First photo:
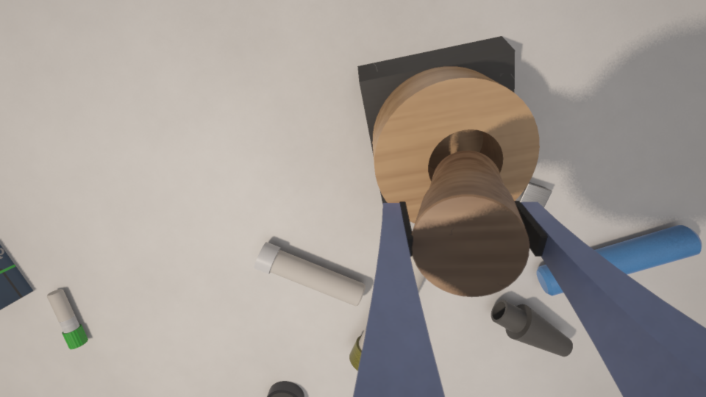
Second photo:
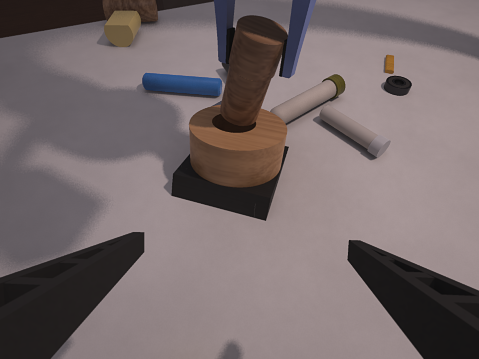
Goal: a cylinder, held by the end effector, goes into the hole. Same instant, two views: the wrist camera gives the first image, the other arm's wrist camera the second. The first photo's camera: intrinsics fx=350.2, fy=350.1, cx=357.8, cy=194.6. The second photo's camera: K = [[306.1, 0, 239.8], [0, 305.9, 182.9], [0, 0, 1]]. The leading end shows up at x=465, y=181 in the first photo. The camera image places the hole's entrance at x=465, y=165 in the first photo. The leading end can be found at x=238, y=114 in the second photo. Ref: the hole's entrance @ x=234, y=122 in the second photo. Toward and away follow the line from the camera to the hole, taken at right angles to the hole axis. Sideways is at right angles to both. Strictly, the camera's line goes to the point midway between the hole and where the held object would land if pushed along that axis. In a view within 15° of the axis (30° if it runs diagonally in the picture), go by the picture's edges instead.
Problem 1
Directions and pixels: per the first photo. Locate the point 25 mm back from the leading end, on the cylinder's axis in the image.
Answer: x=466, y=198
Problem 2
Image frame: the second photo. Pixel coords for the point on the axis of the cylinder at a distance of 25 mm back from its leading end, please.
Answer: x=245, y=88
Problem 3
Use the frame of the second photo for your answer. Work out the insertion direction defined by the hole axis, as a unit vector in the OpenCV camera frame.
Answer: [-0.07, 0.79, 0.61]
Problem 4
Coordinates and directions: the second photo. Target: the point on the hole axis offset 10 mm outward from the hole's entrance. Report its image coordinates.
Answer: x=234, y=110
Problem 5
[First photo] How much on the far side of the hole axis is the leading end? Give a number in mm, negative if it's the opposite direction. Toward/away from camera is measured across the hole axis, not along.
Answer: 5.5
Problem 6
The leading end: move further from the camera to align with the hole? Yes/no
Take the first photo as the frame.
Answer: No
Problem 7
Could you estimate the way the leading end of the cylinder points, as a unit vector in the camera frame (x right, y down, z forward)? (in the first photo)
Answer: [0.27, -0.31, 0.91]
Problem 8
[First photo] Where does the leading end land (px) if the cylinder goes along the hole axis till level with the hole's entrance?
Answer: x=463, y=177
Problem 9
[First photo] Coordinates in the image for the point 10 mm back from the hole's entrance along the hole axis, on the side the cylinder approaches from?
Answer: x=470, y=174
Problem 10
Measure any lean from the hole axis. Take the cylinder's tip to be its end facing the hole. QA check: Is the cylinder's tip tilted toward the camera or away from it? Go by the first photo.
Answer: The tip is tilted 16° away from the camera.
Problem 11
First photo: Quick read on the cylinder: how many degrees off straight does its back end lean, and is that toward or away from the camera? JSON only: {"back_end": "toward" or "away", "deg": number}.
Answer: {"back_end": "toward", "deg": 16}
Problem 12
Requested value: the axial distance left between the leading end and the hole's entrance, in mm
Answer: 4.3
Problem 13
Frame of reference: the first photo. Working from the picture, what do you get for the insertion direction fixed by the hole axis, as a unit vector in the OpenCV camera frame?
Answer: [0.01, -0.47, 0.88]
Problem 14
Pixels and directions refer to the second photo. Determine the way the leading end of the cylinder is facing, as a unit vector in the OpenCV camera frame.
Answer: [-0.22, 0.58, 0.78]
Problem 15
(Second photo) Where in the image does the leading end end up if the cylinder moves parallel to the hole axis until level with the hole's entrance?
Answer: x=238, y=119
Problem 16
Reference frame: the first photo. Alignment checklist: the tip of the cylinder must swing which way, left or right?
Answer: left
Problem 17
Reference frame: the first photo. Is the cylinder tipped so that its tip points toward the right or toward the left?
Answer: Its tip points toward the right.
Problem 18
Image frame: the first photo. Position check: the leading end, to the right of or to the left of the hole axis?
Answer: Left
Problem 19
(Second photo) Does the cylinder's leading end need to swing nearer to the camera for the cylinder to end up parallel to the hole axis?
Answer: Yes
